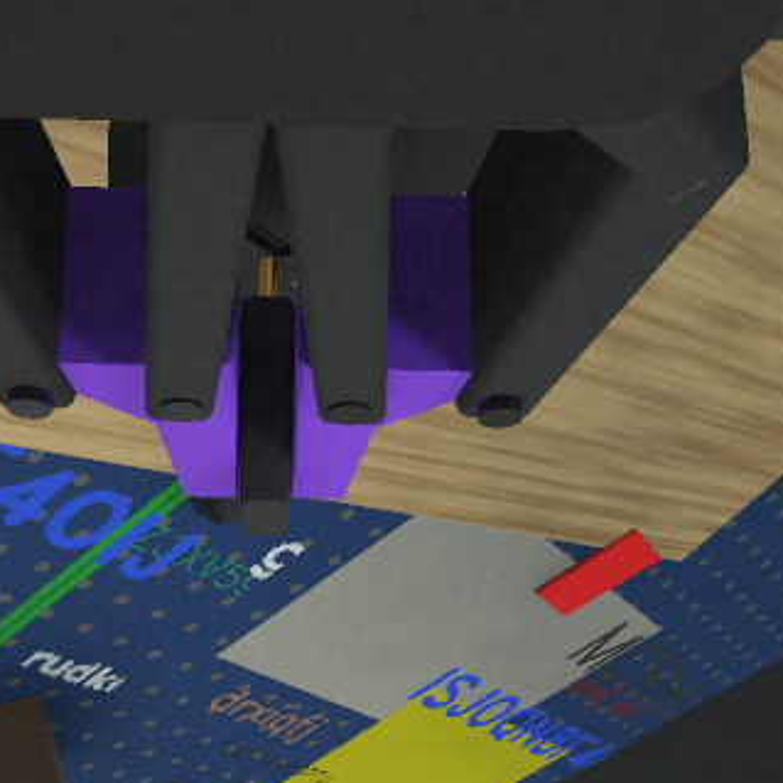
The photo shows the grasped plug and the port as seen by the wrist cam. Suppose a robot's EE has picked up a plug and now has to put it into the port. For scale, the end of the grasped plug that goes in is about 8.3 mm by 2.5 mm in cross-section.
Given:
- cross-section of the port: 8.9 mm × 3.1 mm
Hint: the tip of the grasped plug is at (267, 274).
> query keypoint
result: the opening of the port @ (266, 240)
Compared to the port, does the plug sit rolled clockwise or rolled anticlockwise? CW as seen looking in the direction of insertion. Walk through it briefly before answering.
Across its tip, its midline runs from (257, 273) to (277, 274)
Matched to the port, that would run from (260, 277) to (275, 270)
So it's rolled about 42° clockwise
=> clockwise
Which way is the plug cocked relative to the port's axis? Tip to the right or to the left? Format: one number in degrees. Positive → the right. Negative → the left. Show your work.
Tip at (267, 274)
30 mm back along its center line: (264, 497)
If it were straight, that would be at (274, 493)
The difference has a component of 9.6 px to the left
At about 8.32 px/mm, that's 9.6 / 8.32 = 1.2 mm
Its tail end leans asin(1.2 / 30) = 2° that way, so its tip points to the right
=> 2
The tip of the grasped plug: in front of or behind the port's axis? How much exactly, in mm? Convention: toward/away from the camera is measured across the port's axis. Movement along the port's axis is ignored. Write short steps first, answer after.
Tip at (267, 274), port at (266, 240)
Gap along the axis ≈ 8.6 mm
Pushed straight in, it lands at (266, 215)
Its miss has a component of 25.5 px toward the viewer
Scale that way ≈ 4.71 px/mm
Offset = 25.5 / 4.71 = 5.4 mm
=> in front, 5.4 mm
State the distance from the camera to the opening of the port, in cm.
16.9 cm
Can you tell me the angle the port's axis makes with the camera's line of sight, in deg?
55°
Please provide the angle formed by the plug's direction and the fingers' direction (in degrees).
90°
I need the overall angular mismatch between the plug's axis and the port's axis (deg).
3°
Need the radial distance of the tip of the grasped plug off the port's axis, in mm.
5.4 mm
